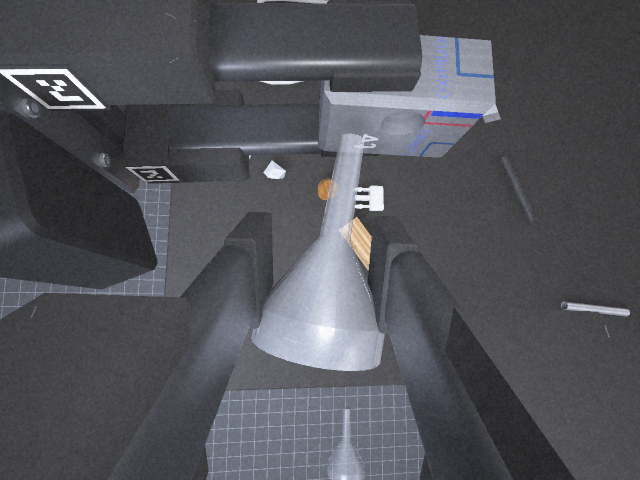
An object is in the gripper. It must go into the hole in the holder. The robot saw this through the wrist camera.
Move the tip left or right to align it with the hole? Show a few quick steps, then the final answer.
Tip at [352, 138], hole at [402, 123]
Gap along the axis ≈ 7.2 mm
Pushed straight in, it lands at [352, 118]
Its miss has a component of 49.9 px left
Scale that way ≈ 3.13 px/mm
Offset = 49.9 / 3.13 = 15.9 mm
=> right
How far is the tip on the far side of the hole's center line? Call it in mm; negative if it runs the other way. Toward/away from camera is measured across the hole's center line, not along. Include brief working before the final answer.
Tip at [352, 138], hole at [402, 123]
Gap along the axis ≈ 7.2 mm
Pushed straight in, it lands at [352, 118]
Its miss has a component of 8.9 px towards the camera
Scale that way ≈ 1.69 px/mm
Offset = 8.9 / 1.69 = 5.3 mm
=> -5.3
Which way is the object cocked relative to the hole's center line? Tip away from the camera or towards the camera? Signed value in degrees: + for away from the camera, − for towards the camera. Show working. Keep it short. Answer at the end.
If it were straight, the object would be seen about 62° from end-on
It's seen about 68° from end-on
Its tail end leans 68 - 62 = 6° away from the camera, so its tip points towards the camera
=> -6
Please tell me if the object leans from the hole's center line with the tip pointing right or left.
right
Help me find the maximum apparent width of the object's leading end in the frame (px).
24 px
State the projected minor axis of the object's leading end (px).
10 px
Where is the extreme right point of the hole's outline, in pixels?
[425, 122]
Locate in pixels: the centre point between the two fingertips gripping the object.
[321, 251]
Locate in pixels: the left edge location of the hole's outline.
[380, 125]
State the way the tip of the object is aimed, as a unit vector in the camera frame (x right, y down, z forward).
[0.18, -0.98, 0.07]
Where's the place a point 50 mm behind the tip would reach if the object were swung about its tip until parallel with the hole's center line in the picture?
[349, 298]
